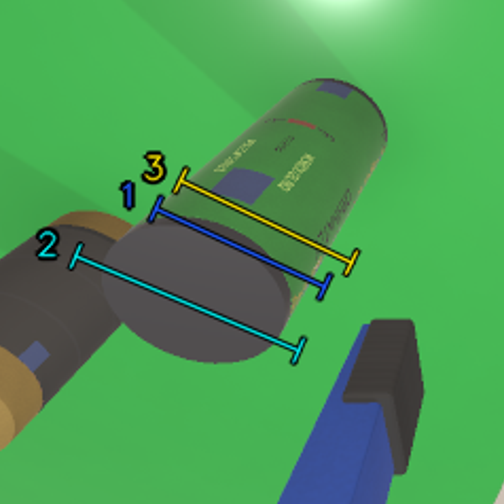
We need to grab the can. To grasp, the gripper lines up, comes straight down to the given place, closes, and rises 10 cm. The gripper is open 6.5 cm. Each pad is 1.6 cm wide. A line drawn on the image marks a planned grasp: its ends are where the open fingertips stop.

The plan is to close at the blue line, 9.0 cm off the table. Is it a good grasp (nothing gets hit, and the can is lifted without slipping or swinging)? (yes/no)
yes
